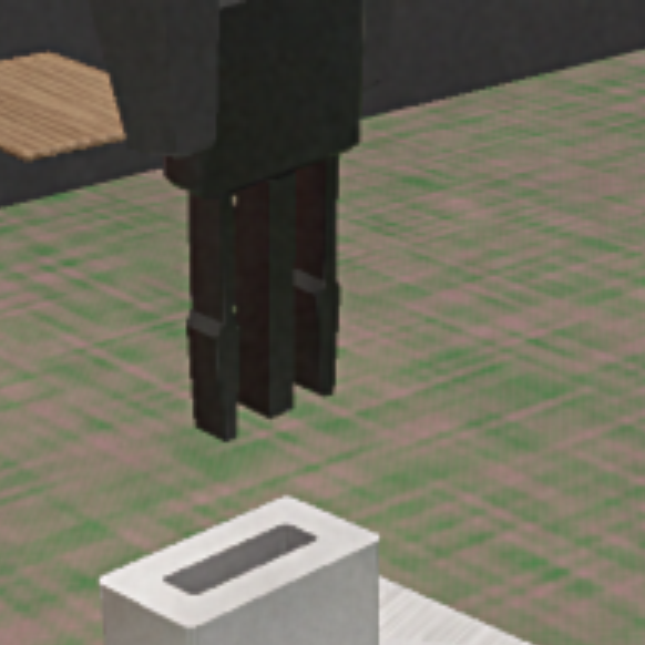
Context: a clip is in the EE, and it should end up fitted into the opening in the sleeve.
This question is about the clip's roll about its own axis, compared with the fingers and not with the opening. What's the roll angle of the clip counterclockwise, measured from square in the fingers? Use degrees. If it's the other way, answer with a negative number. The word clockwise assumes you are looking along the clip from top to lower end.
-10
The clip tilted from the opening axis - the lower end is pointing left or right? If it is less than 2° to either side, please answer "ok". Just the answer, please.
ok
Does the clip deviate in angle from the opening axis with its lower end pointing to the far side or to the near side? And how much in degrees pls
5° to the far side
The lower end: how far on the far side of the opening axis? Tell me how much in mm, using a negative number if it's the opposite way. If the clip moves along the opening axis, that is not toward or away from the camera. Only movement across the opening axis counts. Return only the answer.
8.1
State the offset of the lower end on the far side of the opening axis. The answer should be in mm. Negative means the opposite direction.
8.1
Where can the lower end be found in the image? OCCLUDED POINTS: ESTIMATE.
(265, 409)
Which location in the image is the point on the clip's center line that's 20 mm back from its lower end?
(264, 250)
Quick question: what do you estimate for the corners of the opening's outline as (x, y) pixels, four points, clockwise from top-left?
(157, 579), (285, 521), (322, 538), (194, 597)
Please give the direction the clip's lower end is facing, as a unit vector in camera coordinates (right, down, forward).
[-0.02, 0.78, 0.63]
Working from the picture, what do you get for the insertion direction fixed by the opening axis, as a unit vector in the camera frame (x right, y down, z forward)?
[0.01, 0.83, 0.56]
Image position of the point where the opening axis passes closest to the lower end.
(236, 437)
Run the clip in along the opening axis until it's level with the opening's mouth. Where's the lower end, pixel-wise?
(269, 527)
